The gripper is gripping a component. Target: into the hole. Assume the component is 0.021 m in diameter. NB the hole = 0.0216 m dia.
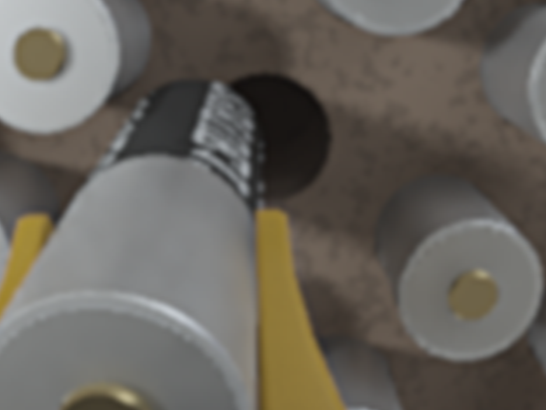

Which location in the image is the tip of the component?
(193, 145)

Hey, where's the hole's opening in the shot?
(265, 138)

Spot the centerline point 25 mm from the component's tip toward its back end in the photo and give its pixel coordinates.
(174, 203)

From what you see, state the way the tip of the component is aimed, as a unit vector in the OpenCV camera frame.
[0.01, -0.37, 0.93]

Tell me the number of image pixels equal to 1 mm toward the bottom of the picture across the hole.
6.0

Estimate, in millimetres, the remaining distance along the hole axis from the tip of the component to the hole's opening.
Hard to tell from nearly end-on: probably 7 to 21 mm. A side view would settle it.

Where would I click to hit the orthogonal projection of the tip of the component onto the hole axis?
(265, 149)

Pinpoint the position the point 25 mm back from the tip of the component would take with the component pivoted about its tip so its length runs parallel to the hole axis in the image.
(173, 186)

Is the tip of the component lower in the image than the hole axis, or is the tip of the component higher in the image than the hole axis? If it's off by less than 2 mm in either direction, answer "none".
none

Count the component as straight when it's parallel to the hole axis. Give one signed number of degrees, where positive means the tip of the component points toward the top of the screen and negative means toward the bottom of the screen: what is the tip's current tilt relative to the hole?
5
